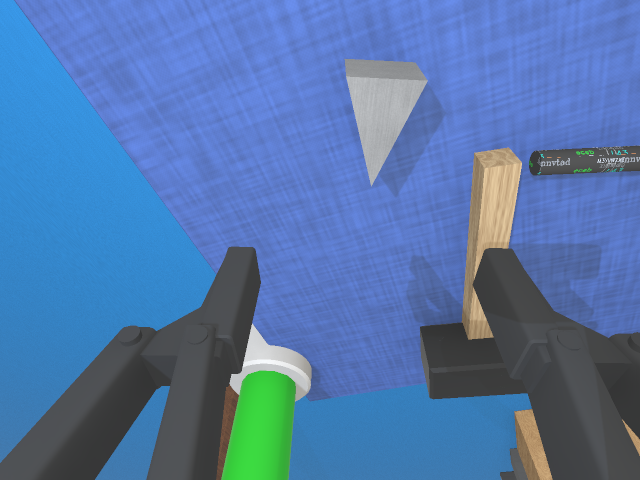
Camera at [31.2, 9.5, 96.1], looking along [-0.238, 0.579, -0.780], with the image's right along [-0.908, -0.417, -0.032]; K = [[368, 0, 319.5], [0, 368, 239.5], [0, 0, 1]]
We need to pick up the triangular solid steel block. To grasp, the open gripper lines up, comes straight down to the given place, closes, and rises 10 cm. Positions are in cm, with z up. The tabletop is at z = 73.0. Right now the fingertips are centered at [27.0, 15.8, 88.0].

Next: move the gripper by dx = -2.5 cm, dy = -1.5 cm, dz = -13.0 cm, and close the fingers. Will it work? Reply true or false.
true

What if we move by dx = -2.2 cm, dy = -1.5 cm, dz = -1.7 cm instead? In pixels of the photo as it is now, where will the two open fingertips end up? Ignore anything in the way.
[346, 221] and [548, 221]

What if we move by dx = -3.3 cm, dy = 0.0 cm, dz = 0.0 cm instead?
[356, 299] and [562, 301]

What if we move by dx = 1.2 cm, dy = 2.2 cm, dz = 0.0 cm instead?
[202, 297] and [402, 299]
